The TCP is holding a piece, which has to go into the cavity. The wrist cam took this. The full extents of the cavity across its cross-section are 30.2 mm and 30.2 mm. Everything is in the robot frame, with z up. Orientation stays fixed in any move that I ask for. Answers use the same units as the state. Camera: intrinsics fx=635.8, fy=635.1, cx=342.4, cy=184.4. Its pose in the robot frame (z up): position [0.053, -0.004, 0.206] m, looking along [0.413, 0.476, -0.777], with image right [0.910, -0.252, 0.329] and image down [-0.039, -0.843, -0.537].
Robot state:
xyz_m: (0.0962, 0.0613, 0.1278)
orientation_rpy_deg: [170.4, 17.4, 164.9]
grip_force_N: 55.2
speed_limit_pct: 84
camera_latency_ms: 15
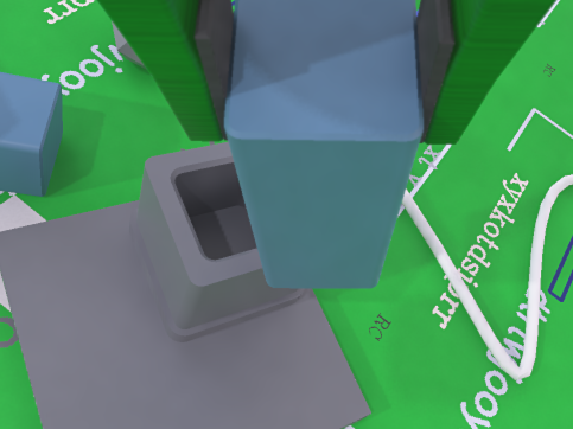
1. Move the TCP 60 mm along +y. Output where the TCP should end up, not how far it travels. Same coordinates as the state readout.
(0.0962, 0.1213, 0.1278)
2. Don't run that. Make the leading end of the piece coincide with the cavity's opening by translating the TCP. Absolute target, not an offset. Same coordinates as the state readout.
(0.0809, 0.0841, 0.1086)
